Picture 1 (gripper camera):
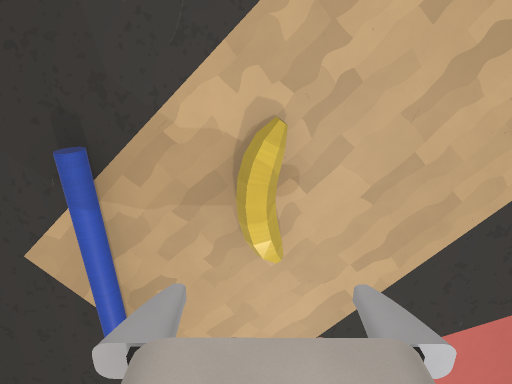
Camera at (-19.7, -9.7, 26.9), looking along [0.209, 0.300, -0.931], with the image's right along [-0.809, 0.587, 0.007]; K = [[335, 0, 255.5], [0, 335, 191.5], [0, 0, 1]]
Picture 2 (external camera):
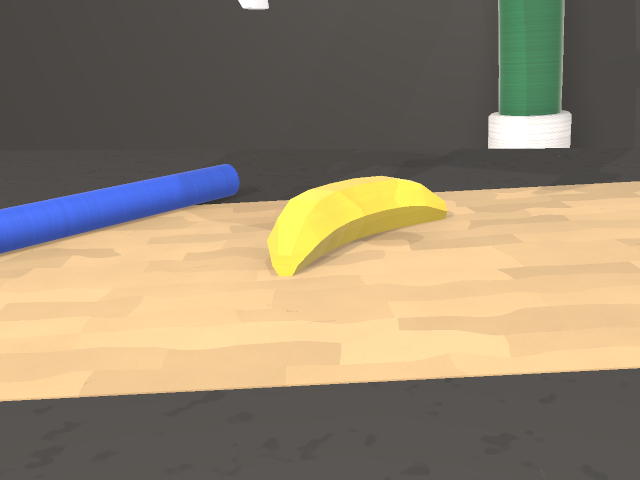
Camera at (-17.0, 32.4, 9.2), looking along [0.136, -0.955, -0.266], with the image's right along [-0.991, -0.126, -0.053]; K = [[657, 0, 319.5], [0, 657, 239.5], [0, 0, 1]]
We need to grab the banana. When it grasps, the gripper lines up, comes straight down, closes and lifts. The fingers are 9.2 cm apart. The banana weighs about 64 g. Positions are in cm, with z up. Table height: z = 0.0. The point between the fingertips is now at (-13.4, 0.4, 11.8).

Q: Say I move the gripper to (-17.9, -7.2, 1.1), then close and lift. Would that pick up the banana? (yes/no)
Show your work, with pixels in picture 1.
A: Open fingertips: (193, 104) and (316, 105)
Their height above the table: 1.1 cm
Way in: clear.
Between the pads: nothing. They close 0.5 cm to the side of it.
Answer: no

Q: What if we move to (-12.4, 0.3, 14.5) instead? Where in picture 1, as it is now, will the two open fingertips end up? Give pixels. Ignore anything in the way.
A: (158, 337) and (349, 338)
